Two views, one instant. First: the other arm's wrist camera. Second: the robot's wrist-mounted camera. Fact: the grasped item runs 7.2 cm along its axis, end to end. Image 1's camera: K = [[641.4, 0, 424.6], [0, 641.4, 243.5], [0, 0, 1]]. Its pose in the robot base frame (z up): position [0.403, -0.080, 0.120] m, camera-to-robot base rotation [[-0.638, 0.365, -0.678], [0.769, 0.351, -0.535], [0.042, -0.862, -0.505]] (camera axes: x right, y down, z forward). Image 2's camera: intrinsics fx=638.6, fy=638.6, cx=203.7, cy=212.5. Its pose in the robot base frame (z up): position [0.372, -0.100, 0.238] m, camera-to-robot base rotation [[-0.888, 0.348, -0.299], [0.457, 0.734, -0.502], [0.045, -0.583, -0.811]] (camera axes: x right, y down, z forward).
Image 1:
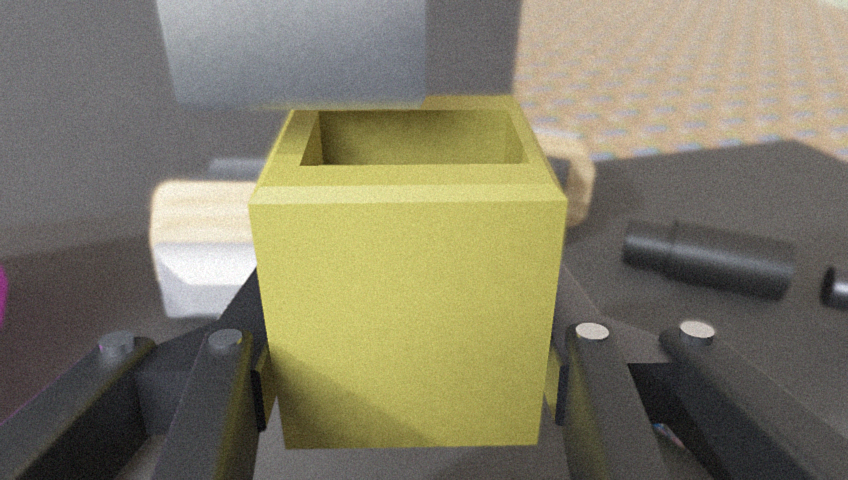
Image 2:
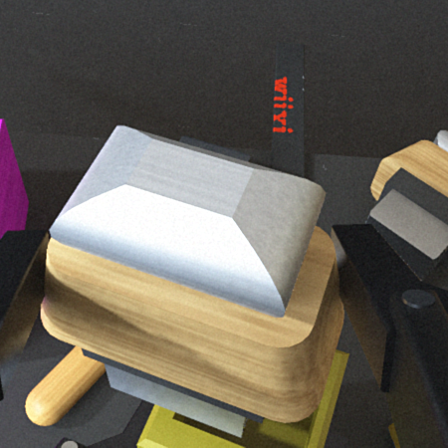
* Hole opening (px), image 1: (414,134)
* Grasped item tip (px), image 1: (313,85)
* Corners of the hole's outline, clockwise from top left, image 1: (318,110), (507,109), (530,163), (299,165)
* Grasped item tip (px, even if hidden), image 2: (193,369)
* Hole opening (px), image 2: (251,398)
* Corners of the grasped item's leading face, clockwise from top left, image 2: (153,310), (268,351), (238,436), (115,388)
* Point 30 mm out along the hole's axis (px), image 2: (260,346)
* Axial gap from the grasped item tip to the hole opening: 8 mm
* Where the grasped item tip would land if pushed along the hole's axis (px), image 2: (193,382)
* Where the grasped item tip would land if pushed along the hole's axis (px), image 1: (317,138)
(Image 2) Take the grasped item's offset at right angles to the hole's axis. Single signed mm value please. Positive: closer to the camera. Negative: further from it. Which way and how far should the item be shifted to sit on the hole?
3
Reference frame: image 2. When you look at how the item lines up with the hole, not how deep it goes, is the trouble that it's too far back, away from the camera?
Yes
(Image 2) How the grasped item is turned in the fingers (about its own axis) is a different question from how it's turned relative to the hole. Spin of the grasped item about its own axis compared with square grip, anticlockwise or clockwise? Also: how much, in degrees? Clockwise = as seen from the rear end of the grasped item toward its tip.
23° clockwise
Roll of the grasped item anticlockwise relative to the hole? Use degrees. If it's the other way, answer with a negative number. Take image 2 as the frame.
0
